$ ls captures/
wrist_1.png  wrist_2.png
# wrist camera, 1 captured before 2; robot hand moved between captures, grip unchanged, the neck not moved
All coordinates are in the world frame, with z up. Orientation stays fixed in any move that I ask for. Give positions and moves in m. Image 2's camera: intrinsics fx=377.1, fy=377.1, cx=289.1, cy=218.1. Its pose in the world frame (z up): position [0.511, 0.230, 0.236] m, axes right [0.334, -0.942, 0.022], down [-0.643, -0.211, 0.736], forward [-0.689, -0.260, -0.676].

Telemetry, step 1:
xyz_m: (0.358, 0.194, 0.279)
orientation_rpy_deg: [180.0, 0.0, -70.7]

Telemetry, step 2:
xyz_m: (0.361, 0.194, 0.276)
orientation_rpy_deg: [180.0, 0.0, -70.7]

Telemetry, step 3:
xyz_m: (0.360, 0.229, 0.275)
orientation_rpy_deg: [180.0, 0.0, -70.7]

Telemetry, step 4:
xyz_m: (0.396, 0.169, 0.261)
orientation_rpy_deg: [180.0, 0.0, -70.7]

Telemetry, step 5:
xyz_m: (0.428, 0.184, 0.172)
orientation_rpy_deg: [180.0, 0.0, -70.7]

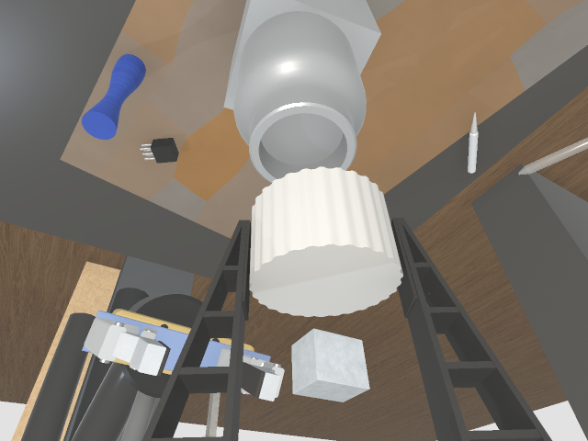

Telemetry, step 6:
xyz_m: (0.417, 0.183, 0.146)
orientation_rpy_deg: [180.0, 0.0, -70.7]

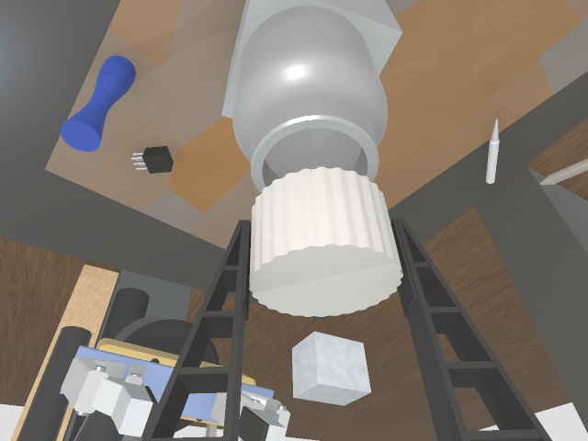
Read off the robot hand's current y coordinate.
0.183 m
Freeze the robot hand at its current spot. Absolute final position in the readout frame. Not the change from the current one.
(0.417, 0.183, 0.146)
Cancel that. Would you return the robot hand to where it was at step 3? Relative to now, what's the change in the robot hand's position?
(-0.057, 0.046, 0.129)
